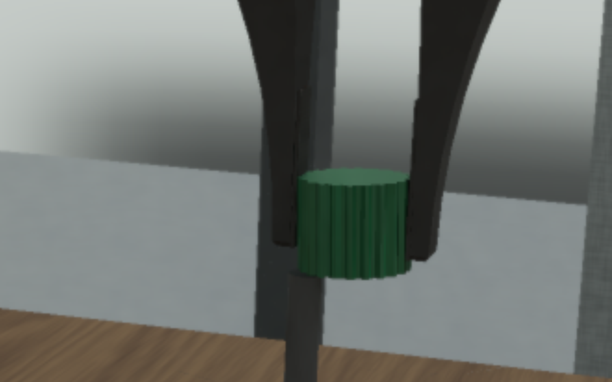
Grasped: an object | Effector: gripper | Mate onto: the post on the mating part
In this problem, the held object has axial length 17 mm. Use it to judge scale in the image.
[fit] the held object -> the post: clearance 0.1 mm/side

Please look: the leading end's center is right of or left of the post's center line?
Right

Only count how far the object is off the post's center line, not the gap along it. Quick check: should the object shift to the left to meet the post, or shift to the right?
It should shift to the left.

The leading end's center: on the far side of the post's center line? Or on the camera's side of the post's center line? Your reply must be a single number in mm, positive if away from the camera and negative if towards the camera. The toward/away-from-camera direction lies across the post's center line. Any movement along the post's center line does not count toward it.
2.6

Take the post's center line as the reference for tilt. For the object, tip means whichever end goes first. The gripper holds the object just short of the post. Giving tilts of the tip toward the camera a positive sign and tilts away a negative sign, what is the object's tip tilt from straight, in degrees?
+2°

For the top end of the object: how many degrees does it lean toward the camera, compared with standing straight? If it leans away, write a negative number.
-2°

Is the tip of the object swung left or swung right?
It's swung right.

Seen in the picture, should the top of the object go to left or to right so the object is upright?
right
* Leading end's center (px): (354, 268)
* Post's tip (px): (305, 273)
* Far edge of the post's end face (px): (305, 269)
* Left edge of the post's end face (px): (288, 272)
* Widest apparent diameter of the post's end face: 34 px
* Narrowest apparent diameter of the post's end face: 8 px
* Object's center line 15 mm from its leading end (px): (354, 187)
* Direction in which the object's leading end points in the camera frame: [0.01, 0.98, 0.21]
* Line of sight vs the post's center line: 76°

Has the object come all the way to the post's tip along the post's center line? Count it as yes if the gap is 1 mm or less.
Yes
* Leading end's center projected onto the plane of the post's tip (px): (354, 272)
